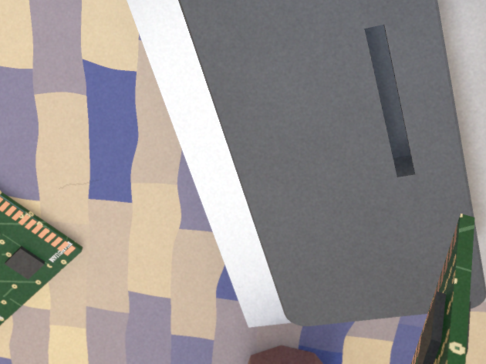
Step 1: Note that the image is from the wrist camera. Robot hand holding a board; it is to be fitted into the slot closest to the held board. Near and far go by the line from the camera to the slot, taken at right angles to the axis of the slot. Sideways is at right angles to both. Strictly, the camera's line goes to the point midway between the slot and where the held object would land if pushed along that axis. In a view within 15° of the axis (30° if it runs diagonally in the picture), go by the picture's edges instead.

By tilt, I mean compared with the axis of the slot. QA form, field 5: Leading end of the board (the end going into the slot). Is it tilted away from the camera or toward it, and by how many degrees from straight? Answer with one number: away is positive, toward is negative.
8°

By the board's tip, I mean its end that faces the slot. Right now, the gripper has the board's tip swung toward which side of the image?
Right

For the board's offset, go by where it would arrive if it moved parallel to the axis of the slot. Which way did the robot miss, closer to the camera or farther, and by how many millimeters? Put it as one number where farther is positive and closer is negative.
+1 mm

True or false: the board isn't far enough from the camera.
False

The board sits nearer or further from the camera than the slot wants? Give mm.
Further, 1 mm.

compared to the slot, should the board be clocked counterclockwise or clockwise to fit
counterclockwise
